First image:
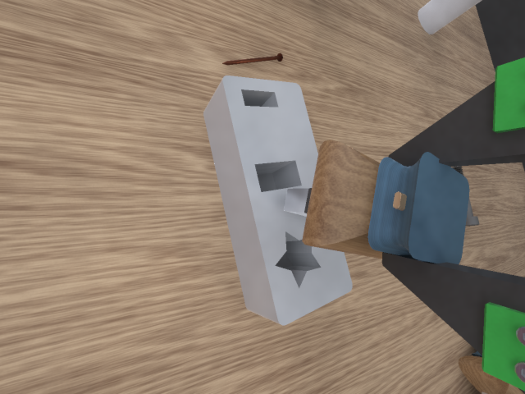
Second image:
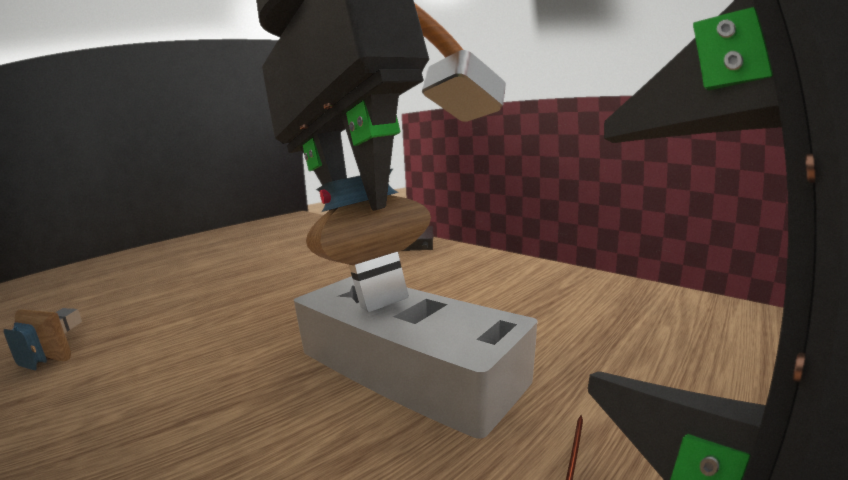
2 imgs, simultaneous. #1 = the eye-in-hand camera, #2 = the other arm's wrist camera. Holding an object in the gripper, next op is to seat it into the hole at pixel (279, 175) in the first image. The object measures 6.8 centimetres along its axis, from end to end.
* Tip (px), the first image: (301, 204)
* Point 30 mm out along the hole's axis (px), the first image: (315, 157)
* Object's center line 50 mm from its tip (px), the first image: (389, 210)
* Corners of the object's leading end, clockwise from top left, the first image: (287, 189), (318, 199), (314, 218), (283, 210)
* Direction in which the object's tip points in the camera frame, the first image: [-0.53, -0.02, 0.85]
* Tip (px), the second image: (384, 303)
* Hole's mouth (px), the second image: (421, 310)
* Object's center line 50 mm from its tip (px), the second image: (361, 212)
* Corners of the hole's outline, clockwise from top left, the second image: (392, 316), (426, 298), (448, 304), (415, 324)
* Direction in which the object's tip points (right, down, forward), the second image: [0.23, 0.97, 0.12]
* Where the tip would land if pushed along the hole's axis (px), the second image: (385, 308)
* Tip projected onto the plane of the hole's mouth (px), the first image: (298, 205)
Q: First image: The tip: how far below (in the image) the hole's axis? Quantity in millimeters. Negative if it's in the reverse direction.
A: 19.3
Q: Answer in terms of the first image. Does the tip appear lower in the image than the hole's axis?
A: Yes
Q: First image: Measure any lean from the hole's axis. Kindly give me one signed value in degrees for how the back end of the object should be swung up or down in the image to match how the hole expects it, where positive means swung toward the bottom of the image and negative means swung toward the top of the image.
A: -13°
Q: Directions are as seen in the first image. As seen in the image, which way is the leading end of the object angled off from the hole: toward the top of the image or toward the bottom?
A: top
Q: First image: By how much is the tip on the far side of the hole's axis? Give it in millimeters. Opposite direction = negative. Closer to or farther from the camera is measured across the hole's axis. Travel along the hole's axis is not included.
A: 5.0
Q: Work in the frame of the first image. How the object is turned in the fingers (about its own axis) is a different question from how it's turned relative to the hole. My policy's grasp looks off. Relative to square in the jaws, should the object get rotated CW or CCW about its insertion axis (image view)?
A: CCW
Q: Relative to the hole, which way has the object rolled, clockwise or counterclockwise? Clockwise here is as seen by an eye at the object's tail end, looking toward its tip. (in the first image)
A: Clockwise
